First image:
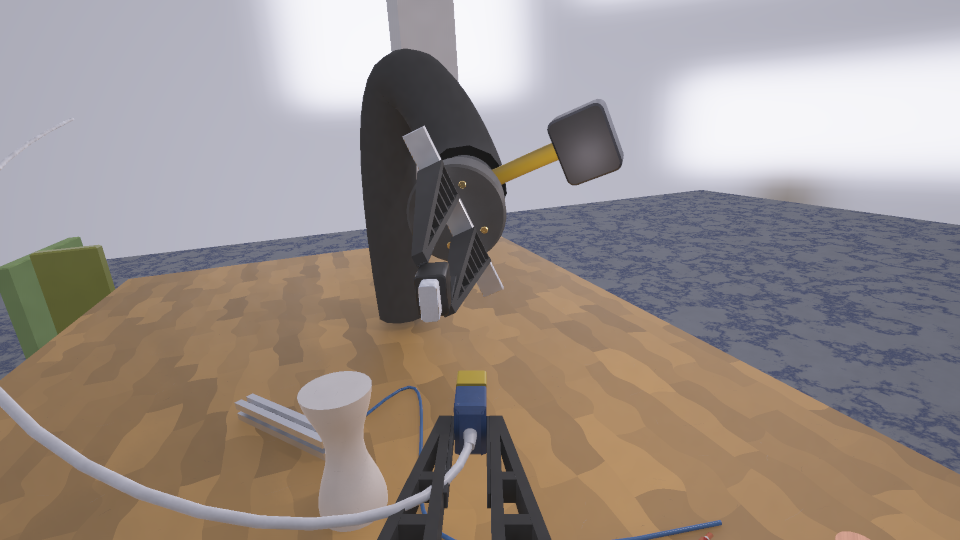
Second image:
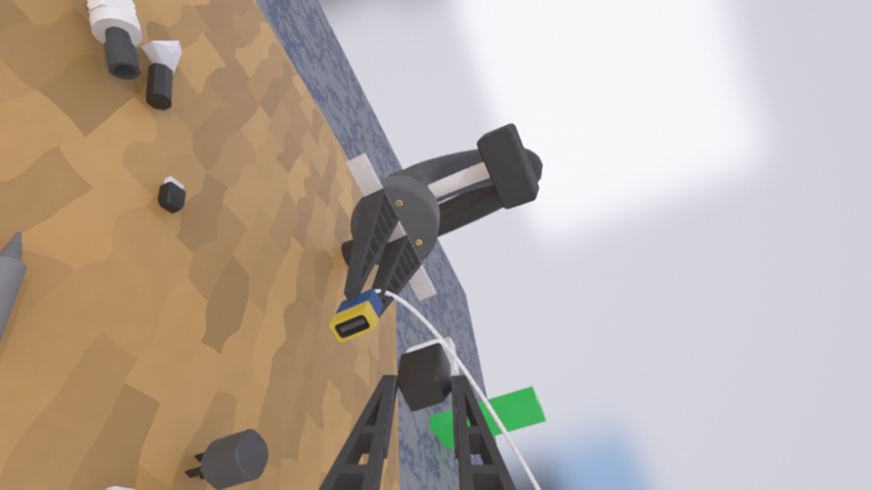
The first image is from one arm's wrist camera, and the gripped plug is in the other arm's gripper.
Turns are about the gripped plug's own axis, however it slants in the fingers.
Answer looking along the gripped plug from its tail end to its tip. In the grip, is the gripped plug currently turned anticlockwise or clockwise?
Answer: Anticlockwise

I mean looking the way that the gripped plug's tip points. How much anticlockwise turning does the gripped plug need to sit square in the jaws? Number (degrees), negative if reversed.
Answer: -21

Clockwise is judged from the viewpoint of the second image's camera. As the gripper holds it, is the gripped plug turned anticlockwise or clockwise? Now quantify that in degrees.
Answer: Anticlockwise, 21°

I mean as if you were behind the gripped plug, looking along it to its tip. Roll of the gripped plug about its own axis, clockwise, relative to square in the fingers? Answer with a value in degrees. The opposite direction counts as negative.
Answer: -21
